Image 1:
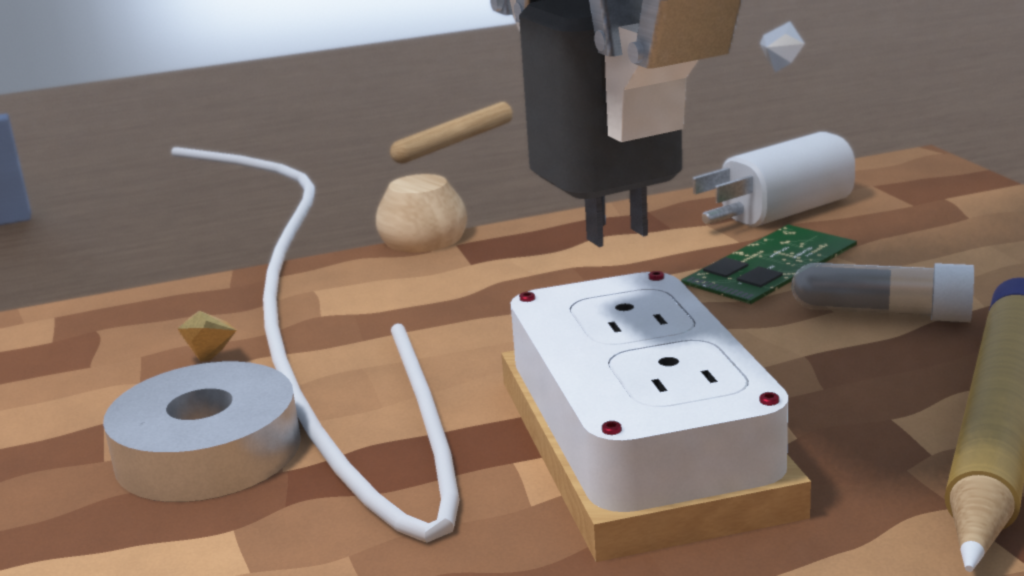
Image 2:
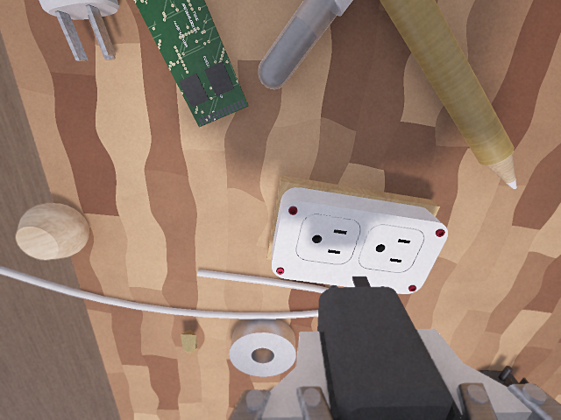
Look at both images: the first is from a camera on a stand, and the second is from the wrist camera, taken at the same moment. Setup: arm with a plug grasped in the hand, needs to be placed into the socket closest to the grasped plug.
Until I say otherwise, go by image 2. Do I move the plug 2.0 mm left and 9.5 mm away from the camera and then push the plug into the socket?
Not yet. That move goes the wrong way. Twist the plug 11° clockwise, as seen from its back end. Move the plug 2.0 mm left and 9.5 mm towards the camera. Then slide it straight in.
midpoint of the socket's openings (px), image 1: (631,315)
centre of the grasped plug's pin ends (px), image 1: (607,232)
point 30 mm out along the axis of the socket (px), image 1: (627,211)
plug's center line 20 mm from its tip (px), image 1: (604,157)
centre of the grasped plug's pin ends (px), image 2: (346,288)
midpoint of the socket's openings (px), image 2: (327,240)
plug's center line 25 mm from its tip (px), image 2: (360,333)
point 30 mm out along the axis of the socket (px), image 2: (338,277)
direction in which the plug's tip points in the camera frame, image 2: [-0.01, -0.46, 0.89]
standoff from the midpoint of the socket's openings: 27.4 mm
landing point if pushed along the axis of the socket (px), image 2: (335,253)
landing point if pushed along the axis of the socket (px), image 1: (612,329)

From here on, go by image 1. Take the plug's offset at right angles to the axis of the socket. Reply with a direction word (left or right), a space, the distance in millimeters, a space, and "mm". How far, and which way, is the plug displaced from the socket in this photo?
left 5.3 mm

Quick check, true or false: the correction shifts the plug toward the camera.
False
